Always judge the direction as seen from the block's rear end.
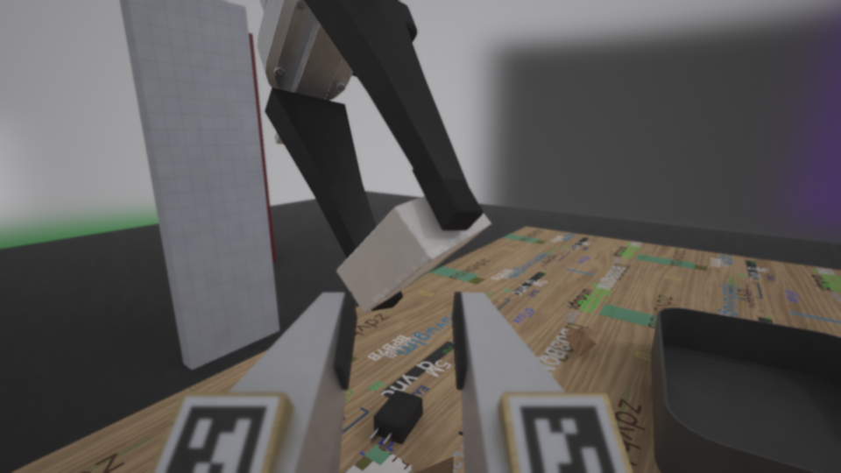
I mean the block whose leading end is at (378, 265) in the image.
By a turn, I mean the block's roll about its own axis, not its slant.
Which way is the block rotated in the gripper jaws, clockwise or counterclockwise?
counterclockwise
